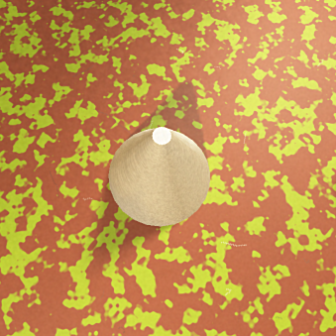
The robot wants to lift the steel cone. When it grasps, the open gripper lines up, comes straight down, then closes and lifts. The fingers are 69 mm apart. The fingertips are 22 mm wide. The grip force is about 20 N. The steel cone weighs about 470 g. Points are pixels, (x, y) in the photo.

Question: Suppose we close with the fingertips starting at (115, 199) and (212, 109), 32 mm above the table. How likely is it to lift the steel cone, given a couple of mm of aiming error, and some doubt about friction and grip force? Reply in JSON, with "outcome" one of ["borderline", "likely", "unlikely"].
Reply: {"outcome": "borderline"}
